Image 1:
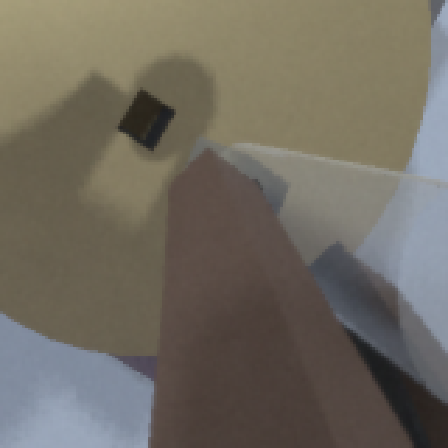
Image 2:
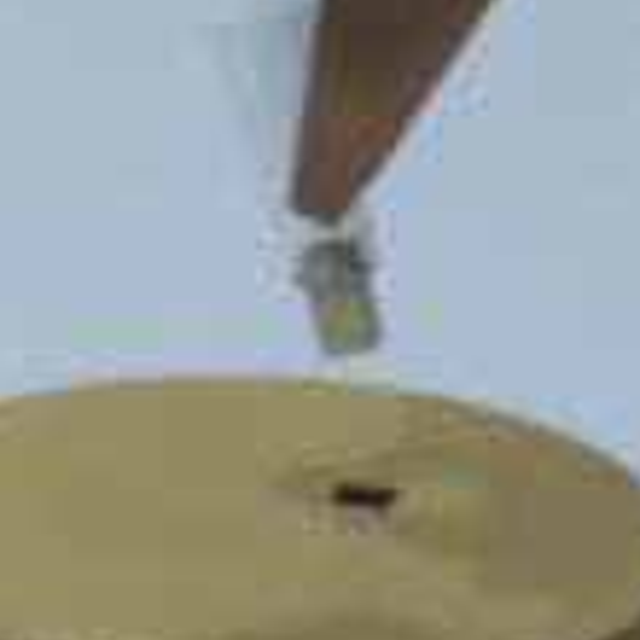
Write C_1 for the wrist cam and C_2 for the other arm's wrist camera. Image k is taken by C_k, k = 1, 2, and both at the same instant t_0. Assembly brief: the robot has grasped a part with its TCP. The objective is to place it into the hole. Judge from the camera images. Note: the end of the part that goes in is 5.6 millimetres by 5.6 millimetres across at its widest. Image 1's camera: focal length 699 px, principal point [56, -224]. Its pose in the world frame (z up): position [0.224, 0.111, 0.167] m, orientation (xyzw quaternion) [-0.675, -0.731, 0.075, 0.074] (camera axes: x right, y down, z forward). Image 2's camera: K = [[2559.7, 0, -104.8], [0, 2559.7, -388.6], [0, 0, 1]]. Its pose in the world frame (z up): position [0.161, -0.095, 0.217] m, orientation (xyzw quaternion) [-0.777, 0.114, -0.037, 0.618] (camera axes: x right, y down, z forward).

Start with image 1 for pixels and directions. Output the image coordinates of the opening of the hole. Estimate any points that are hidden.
[146, 119]
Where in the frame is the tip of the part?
[205, 171]
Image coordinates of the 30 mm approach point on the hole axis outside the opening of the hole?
[251, 248]
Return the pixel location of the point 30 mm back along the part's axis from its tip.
[402, 261]
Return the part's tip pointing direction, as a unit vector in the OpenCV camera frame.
[-0.32, 0.28, 0.91]
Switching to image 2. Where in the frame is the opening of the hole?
[363, 496]
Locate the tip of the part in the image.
[353, 348]
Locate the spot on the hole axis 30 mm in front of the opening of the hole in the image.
[360, 206]
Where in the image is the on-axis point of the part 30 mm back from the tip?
[280, 66]
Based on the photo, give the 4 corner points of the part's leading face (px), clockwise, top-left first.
[332, 344], [384, 336], [375, 352], [323, 360]
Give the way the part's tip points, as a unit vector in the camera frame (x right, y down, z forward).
[0.25, 0.97, -0.05]
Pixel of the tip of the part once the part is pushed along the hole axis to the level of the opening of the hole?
[355, 489]
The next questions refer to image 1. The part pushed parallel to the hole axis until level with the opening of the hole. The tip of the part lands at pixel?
[161, 119]
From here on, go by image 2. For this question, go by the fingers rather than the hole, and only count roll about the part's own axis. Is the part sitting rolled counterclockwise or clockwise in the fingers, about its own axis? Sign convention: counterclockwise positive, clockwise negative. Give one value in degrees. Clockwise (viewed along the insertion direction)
0
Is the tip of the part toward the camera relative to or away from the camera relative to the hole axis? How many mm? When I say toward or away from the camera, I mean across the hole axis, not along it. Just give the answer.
away, 1.9 mm
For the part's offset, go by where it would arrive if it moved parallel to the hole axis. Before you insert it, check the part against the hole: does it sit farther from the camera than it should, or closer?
Farther
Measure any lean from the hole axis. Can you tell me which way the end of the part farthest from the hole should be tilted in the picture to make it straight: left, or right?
Right
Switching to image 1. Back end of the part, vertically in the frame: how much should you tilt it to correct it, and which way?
12°, down
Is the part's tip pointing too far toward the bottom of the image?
Yes
